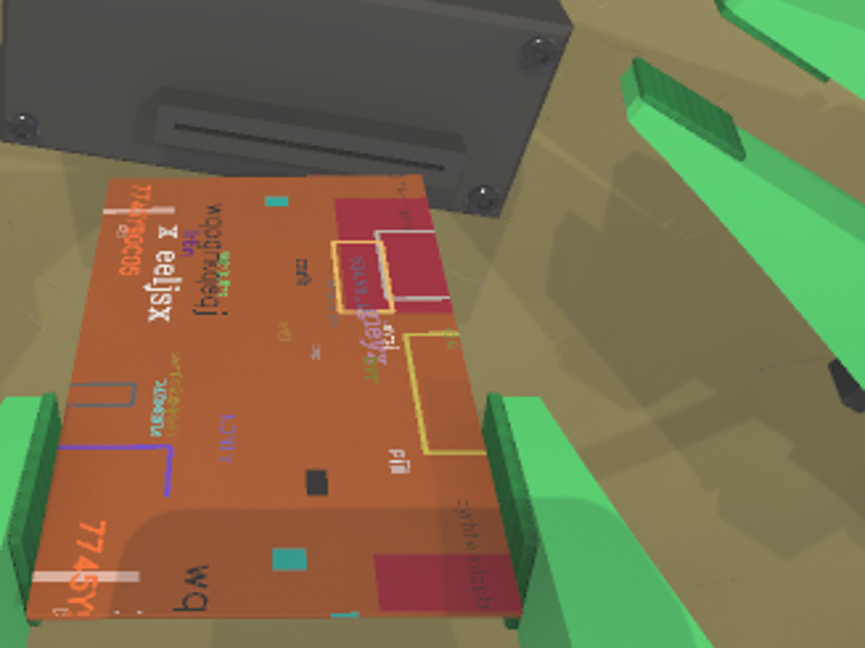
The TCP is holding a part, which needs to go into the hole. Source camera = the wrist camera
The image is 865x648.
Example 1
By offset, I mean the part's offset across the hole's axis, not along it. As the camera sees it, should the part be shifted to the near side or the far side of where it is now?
the far side
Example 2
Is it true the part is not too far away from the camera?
Yes
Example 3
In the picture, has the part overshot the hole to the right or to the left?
It has overshot to the left.
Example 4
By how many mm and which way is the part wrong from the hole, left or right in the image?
9 mm left
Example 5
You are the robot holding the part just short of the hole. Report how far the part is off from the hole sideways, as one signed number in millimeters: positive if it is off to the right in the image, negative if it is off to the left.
-9 mm
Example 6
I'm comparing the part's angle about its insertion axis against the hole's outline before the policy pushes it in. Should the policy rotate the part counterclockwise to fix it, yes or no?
No.
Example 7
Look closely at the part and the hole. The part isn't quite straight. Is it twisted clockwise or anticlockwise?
anticlockwise
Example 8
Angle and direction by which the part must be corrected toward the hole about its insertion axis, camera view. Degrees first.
10.9° clockwise
